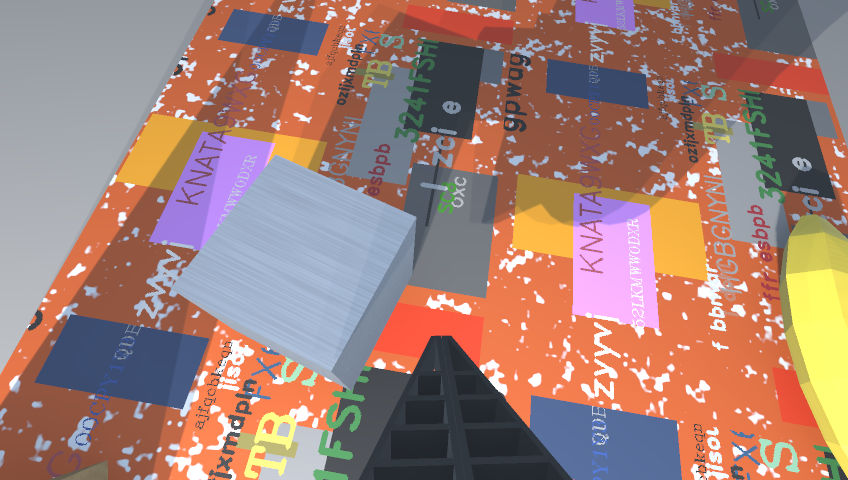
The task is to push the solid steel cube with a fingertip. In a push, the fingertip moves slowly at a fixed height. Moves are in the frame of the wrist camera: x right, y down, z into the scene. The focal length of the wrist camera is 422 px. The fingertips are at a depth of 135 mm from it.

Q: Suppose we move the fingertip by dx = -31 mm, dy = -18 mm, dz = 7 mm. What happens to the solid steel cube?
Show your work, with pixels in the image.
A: The push goes from (440, 351) to (347, 293).
In the image, it goes mostly left.
The center of mass is at (315, 280). Projected to the push's height, it's at (311, 271).
The push's line passes through the center of mass.
Pushing left, through the center of mass, slides it with almost no turn.
Answer: It slides along with almost no turn.

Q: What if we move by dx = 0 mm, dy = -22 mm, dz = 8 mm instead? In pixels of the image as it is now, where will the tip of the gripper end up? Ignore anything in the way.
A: (438, 281)

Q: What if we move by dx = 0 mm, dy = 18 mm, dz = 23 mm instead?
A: (438, 383)

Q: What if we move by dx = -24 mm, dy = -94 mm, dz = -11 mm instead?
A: (361, 42)

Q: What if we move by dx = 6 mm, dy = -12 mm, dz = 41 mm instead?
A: (450, 297)

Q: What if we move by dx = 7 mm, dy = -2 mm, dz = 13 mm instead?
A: (459, 337)
